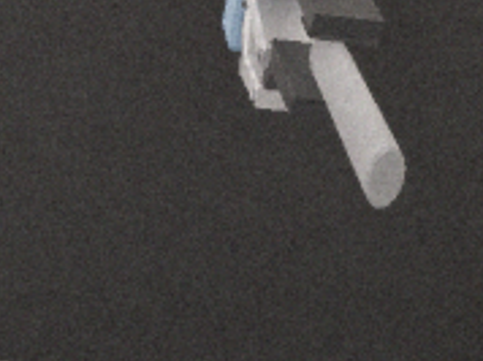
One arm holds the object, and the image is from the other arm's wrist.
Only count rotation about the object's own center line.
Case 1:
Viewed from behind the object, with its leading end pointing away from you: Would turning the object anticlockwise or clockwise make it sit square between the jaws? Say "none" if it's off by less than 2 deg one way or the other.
Anticlockwise

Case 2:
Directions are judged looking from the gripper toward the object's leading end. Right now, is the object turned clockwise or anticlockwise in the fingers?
Clockwise
